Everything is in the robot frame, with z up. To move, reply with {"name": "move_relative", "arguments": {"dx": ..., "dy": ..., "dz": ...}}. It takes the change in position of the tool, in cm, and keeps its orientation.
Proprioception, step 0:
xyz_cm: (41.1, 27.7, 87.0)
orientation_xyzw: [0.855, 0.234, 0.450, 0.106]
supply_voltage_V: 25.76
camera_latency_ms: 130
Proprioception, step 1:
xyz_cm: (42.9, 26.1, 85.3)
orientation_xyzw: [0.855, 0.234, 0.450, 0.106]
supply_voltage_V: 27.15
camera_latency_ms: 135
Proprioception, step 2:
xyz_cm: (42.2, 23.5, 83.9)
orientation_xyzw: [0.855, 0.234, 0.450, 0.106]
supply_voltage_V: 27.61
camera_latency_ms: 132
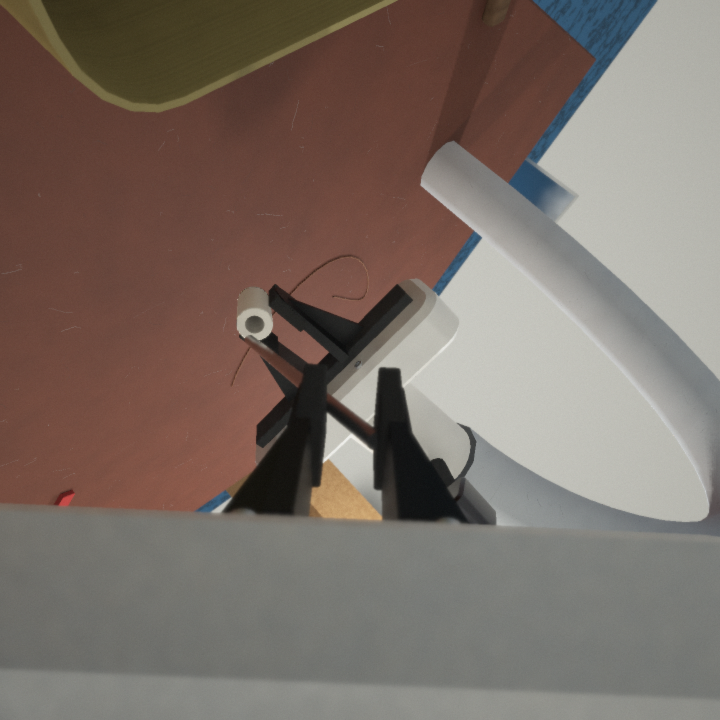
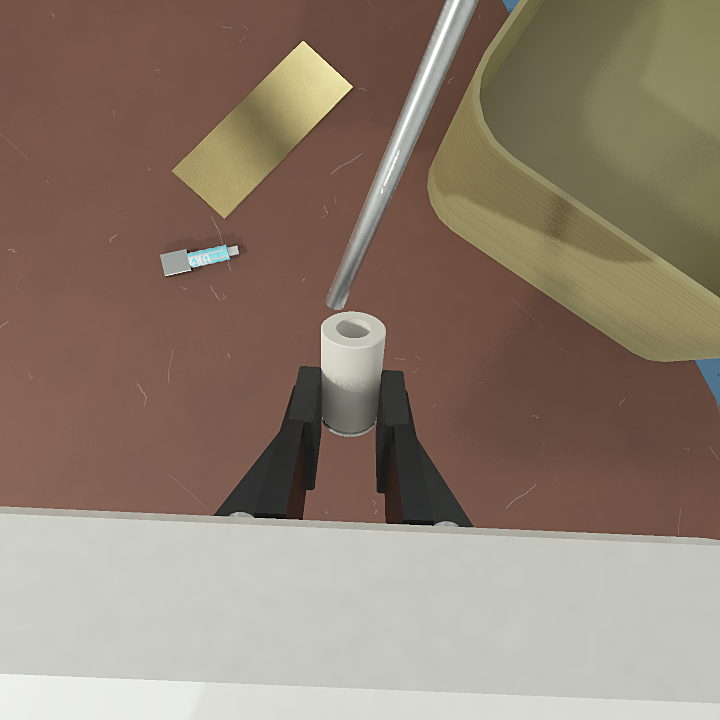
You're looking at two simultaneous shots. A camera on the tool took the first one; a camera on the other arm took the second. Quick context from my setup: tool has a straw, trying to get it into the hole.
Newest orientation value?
[0.855, 0.234, 0.450, 0.106]
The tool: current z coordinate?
83.9
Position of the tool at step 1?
(42.9, 26.1, 85.3)
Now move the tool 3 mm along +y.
{"name": "move_relative", "arguments": {"dx": 0.0, "dy": 0.3, "dz": 0.0}}
